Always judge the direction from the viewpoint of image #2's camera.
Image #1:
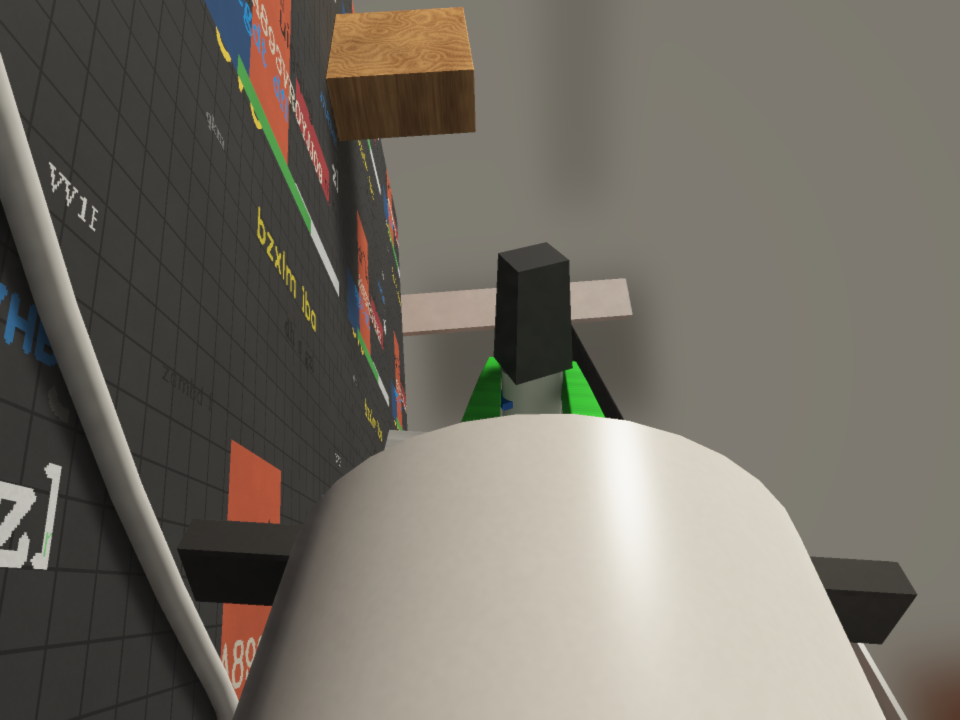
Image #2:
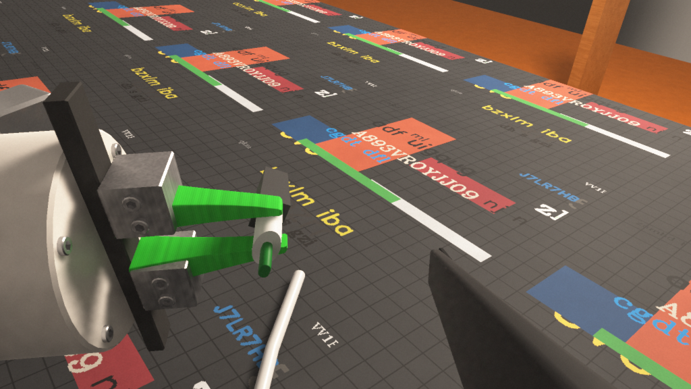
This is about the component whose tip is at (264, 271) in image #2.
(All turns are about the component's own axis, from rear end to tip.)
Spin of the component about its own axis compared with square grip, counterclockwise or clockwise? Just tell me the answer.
Clockwise
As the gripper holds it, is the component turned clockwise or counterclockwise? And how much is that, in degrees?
Clockwise, 25°
